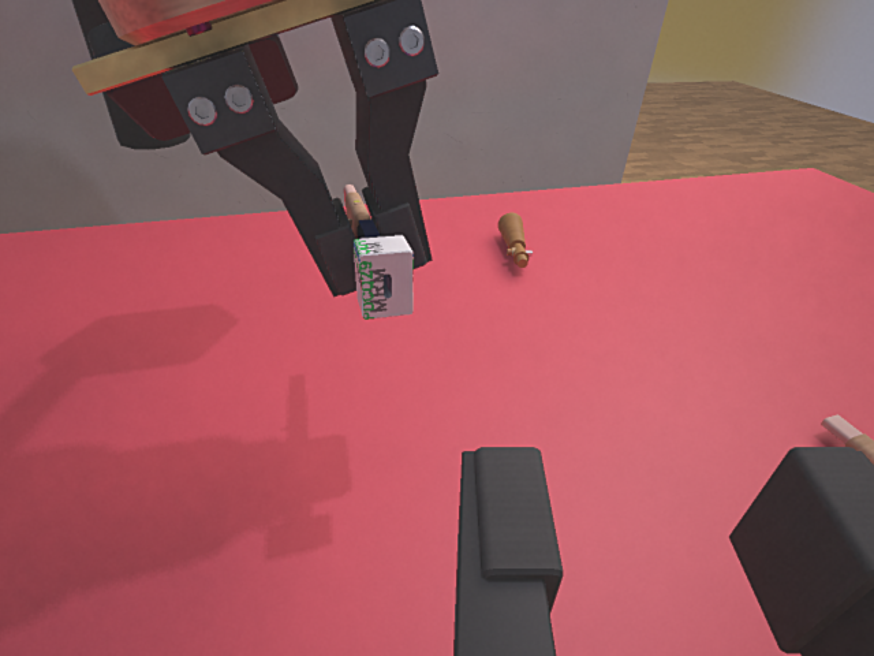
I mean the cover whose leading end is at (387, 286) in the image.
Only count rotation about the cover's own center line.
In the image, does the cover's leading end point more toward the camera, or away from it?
Toward

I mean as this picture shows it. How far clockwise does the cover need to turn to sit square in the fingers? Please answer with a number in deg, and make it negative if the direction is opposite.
-16
